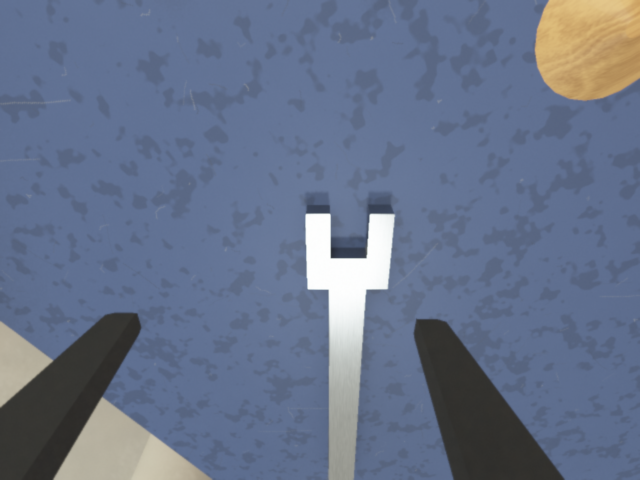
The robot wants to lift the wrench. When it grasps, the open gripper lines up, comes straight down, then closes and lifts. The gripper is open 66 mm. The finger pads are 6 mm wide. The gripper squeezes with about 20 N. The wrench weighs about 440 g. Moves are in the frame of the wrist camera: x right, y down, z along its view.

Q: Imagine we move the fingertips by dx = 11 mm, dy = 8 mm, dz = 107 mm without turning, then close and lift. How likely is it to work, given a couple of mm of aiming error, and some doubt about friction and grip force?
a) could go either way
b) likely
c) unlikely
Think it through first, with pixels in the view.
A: Open fingertips: (257, 291) and (383, 293)
Their height above the table: 14 mm
Way in: clear.
Between the pads: nothing. They close 3 mm short of it.
Answer: c
